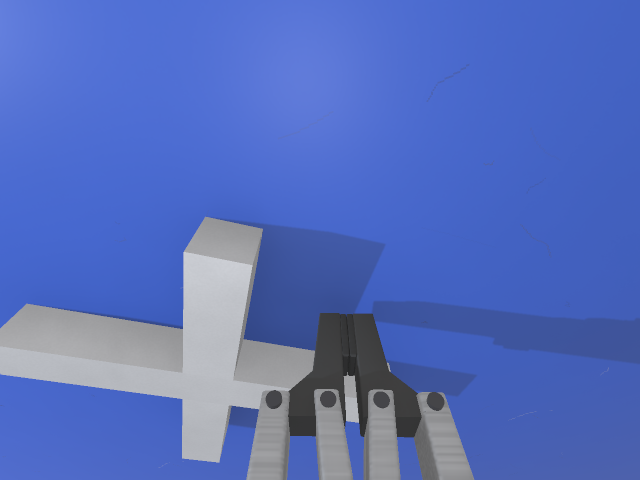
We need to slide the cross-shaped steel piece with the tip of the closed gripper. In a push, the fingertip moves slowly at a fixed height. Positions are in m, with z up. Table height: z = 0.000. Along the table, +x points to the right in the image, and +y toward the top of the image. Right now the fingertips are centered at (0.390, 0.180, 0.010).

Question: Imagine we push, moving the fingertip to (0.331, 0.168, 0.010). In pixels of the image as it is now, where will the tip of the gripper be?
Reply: (199, 343)

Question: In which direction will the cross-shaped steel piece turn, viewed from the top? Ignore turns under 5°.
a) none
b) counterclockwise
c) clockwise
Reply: b

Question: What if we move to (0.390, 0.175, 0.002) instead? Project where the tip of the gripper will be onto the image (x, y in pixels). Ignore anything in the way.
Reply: (343, 317)

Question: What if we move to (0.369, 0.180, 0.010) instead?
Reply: (291, 323)

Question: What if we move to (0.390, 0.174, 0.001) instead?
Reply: (343, 316)
